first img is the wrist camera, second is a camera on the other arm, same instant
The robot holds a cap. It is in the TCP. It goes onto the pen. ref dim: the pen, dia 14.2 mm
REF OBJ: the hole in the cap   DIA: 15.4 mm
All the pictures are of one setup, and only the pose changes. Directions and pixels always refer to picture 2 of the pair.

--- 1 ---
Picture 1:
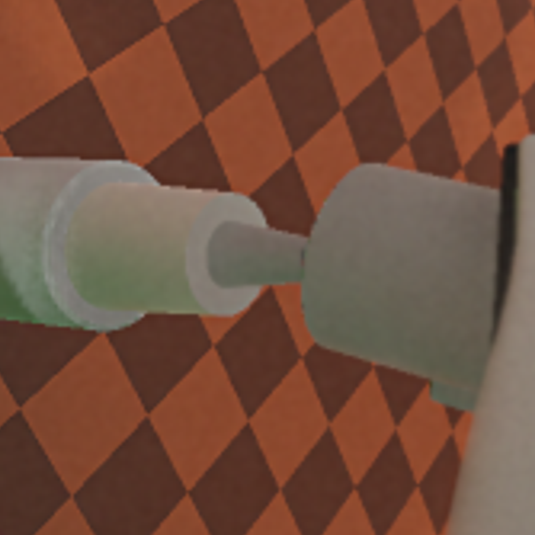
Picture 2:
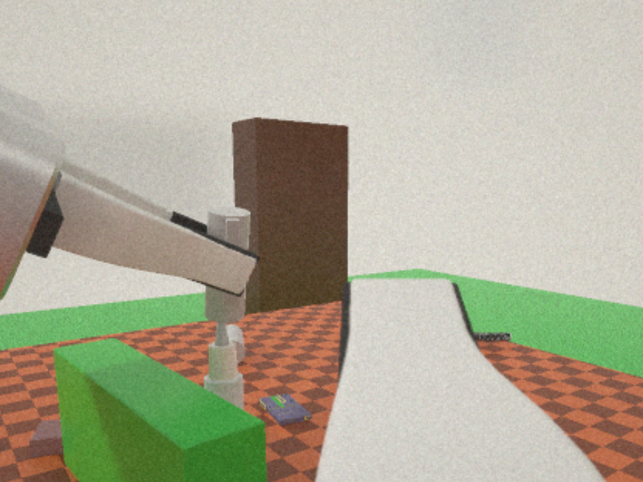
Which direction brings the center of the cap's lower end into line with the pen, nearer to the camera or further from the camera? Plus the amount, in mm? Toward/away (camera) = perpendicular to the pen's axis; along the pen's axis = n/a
0 mm
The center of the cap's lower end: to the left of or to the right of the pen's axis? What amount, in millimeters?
2 mm right
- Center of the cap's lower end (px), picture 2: [224, 315]
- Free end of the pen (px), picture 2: [221, 323]
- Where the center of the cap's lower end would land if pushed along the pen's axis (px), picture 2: [224, 322]

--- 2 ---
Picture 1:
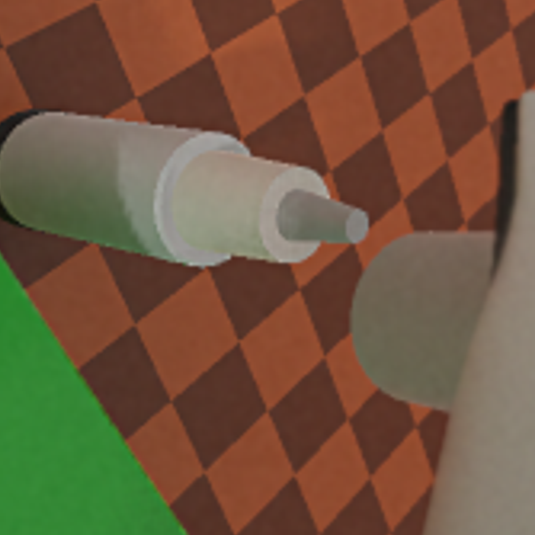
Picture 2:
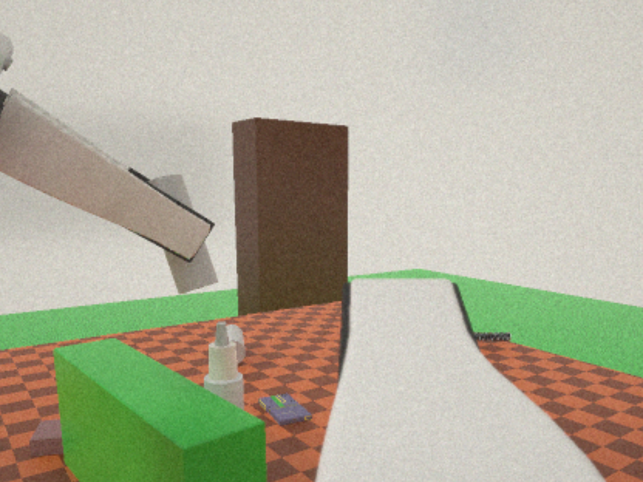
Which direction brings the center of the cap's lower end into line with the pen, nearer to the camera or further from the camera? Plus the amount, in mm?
6 mm further
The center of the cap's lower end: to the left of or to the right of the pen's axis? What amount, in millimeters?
9 mm left
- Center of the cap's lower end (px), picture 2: [199, 288]
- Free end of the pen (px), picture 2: [221, 323]
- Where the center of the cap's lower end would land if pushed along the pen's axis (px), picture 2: [200, 327]

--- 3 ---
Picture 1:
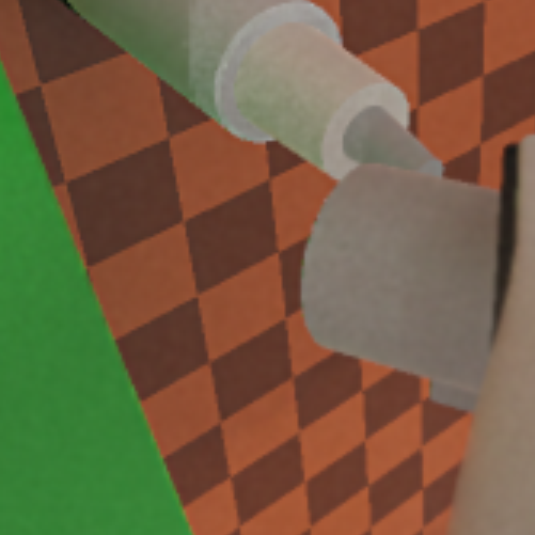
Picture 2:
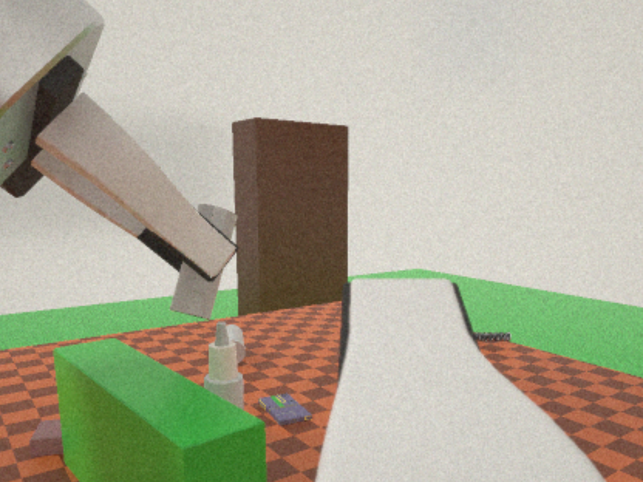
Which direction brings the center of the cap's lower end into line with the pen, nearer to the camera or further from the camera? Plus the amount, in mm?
4 mm further
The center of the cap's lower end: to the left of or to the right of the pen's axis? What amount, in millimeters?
14 mm left
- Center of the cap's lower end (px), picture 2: [189, 314]
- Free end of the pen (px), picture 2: [221, 323]
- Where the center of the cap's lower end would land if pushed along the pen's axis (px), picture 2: [190, 326]
